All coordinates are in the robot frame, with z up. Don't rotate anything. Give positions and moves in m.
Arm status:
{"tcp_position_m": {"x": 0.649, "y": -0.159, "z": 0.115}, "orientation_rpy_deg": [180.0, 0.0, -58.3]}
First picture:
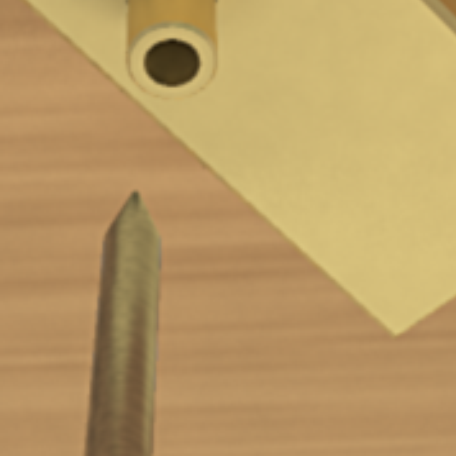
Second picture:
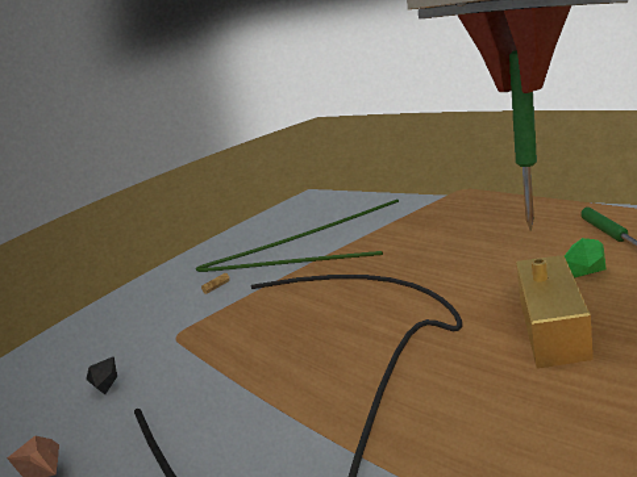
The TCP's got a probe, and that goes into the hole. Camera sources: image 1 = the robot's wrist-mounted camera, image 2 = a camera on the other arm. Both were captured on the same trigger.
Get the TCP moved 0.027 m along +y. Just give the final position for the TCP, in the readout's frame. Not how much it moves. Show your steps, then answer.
Now at {"x": 0.649, "y": -0.159, "z": 0.115}
Move by {"x": 0.000, "y": 0.027, "z": 0.000}
x: 0.649 + 0.000 = 0.649
y: -0.159 + 0.027 = -0.132
z: 0.115 + 0.000 = 0.115
Answer: {"x": 0.649, "y": -0.132, "z": 0.115}

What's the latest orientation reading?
[180.0, 0.0, -58.3]
